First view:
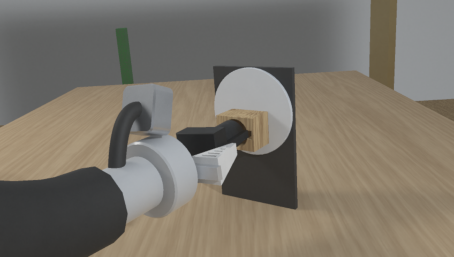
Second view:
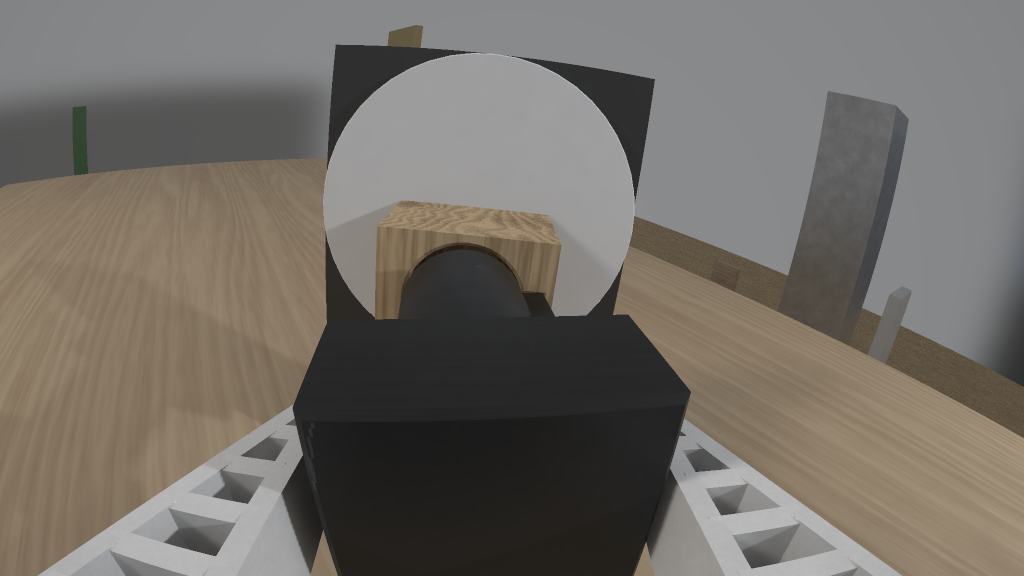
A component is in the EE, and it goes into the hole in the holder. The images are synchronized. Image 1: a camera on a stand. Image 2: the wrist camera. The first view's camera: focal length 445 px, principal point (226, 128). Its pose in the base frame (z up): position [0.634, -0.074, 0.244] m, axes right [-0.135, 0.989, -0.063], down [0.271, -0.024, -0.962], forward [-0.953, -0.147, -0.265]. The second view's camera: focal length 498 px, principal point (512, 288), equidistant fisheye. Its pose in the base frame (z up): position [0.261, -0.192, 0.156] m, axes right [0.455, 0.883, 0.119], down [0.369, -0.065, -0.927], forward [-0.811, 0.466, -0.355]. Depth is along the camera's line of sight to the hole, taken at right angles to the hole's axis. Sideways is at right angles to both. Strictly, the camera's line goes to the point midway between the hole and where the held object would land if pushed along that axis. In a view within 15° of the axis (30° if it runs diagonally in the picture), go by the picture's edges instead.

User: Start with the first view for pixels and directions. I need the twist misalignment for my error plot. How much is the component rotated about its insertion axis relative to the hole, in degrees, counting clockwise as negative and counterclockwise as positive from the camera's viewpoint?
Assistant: 4°

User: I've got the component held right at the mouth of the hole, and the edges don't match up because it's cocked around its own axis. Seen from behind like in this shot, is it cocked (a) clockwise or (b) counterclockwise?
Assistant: b

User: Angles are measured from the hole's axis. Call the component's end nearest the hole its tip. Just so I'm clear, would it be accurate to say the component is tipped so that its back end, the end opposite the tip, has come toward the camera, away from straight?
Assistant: Yes

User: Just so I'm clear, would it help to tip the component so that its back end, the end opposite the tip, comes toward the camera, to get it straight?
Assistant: No

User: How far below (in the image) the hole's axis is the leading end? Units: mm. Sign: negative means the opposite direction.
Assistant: -1.5

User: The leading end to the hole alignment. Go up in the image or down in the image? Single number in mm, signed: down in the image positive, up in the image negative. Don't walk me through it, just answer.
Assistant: 1.5

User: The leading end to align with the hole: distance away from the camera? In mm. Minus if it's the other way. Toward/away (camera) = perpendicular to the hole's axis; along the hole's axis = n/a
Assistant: 0.8

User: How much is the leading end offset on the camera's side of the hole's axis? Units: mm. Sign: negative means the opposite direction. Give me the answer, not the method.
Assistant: 0.8
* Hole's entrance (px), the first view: (234, 133)
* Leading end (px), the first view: (231, 133)
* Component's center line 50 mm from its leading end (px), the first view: (210, 146)
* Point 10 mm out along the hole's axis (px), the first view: (230, 135)
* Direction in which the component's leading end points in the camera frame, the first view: [0.45, -0.27, 0.85]
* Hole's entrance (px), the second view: (462, 303)
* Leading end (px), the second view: (461, 306)
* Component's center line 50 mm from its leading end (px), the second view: (477, 423)
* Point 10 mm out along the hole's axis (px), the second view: (460, 318)
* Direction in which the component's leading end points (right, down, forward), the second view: [-0.14, -0.37, 0.92]
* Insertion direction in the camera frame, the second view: [-0.03, -0.36, 0.93]
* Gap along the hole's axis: 6.3 mm
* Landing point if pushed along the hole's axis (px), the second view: (463, 297)
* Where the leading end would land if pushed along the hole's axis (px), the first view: (234, 132)

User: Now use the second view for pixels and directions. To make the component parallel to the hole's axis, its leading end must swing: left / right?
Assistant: Right

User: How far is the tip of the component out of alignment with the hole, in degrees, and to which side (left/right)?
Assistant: 7 degrees, left
